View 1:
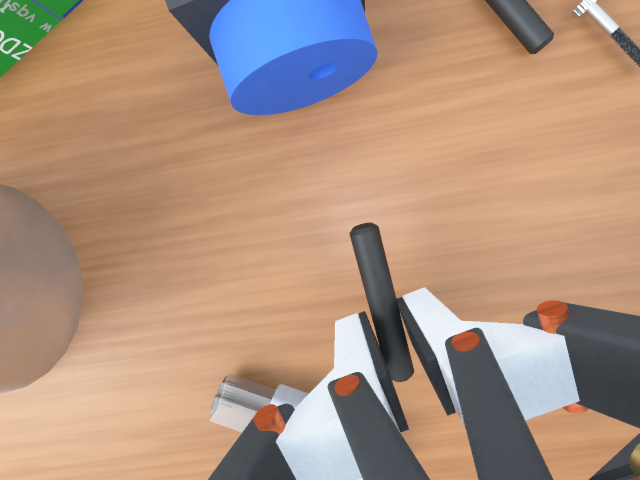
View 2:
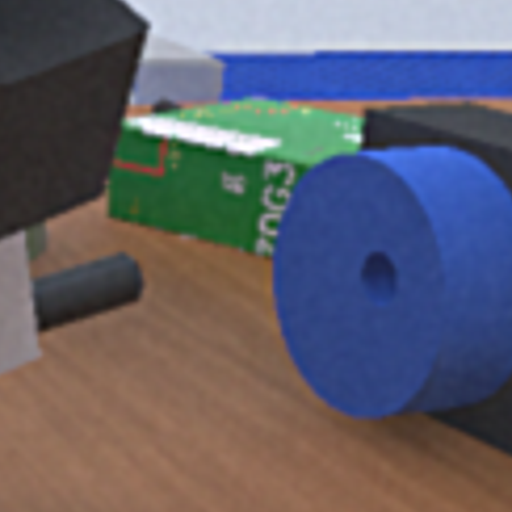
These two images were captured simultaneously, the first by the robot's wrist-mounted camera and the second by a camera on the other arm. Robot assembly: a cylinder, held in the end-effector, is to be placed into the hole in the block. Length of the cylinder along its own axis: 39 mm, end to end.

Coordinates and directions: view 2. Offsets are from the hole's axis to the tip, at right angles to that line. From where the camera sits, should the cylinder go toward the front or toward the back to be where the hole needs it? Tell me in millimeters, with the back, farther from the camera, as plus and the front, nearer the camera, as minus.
-2 mm

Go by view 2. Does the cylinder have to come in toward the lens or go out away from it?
in

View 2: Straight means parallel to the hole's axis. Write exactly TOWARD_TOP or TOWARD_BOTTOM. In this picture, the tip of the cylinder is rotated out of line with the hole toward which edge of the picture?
TOWARD_TOP

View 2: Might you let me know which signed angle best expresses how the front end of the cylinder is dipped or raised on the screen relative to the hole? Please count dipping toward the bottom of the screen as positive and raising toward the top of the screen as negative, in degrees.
-11°

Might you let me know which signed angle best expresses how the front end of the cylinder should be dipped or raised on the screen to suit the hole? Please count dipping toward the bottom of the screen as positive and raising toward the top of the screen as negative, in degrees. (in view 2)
+11°

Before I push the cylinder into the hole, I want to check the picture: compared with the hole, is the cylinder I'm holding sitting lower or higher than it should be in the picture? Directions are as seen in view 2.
higher

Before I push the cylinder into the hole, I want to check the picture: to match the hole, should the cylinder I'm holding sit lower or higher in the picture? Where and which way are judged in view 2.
lower

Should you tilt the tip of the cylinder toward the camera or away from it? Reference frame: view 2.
away

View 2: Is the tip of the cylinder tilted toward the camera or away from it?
toward
